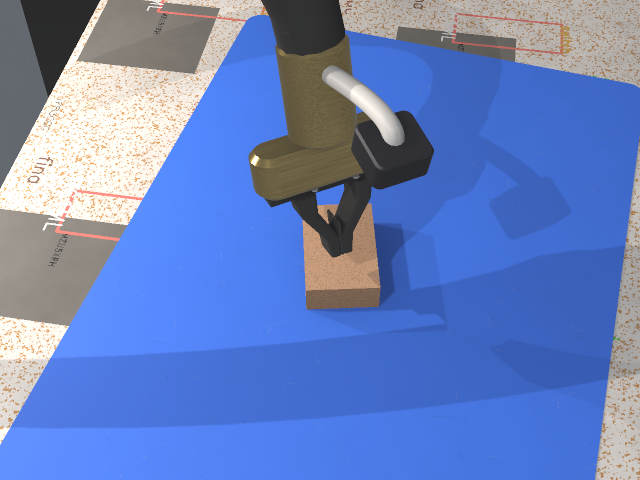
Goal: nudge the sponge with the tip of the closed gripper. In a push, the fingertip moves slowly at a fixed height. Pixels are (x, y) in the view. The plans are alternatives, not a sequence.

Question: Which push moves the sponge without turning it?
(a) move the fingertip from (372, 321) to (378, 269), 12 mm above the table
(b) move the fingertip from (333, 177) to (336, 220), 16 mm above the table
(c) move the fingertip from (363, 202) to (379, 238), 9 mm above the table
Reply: (b)
